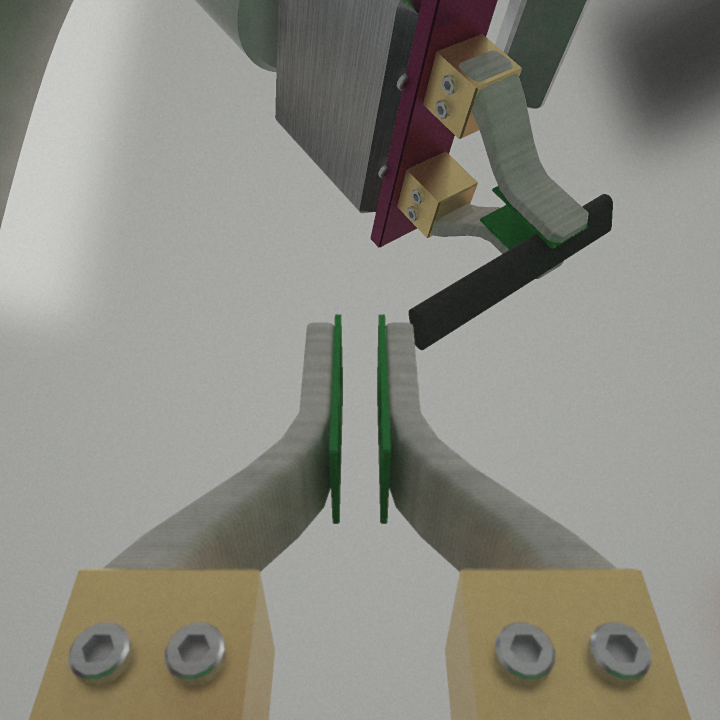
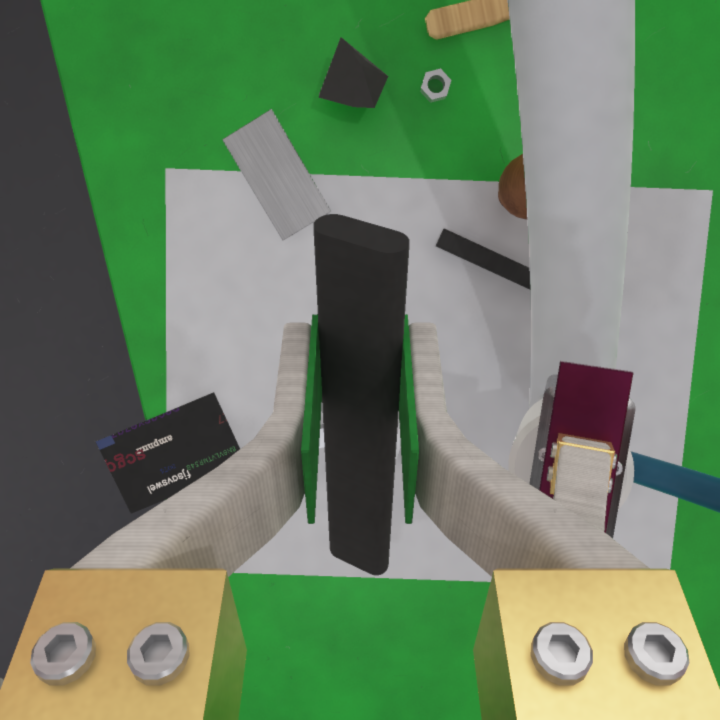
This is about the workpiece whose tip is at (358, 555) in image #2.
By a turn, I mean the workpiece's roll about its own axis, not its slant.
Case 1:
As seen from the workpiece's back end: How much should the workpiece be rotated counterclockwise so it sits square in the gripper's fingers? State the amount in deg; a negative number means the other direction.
28
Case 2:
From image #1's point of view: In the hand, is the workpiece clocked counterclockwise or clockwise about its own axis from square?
counterclockwise
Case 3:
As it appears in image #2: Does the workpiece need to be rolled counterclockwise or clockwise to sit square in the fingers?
counterclockwise
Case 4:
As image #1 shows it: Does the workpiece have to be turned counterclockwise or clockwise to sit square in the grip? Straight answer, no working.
clockwise
